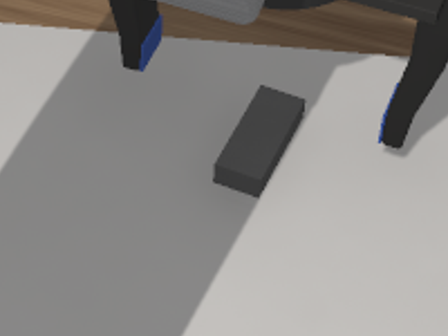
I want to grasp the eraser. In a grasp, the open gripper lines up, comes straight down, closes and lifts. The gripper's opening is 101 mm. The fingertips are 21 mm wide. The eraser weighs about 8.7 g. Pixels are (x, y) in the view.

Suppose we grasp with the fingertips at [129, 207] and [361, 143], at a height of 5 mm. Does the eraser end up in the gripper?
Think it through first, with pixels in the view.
Way in: clear.
The fingers overlap it by 6 mm from their tips.
Width at the pads: 32 mm
Once gripped, the pads press on it about 10° from head-on.
Weight: about 8.7 g
Center of mass: [260, 140], 16 mm horizontally from the middle of where it's gripped
The pads can hold that.
Answer: Yes.
